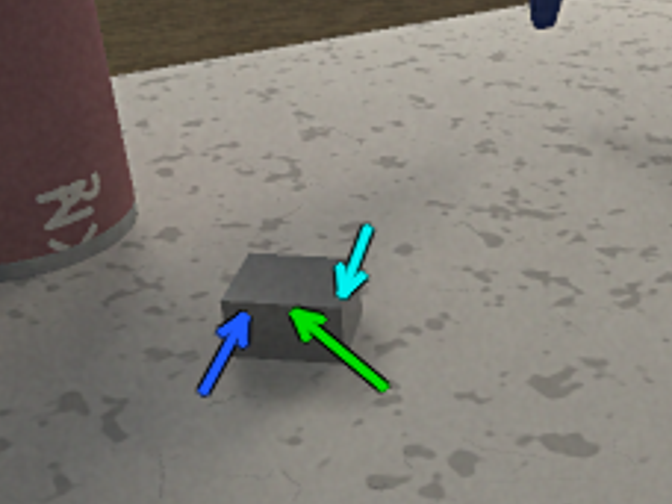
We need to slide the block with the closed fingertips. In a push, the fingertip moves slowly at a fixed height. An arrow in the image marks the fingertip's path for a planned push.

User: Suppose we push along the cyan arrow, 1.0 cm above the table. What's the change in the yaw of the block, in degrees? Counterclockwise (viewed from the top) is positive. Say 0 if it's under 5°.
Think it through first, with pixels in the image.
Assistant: The push goes from (367, 229) to (343, 293).
In the image, it goes mostly down.
The center of mass is at (295, 306). Projected to the push's height, it's at (294, 296).
The push's line passes right of the center of mass.
Pushing down, right of the center of mass, turns it clockwise.
Answer: -32
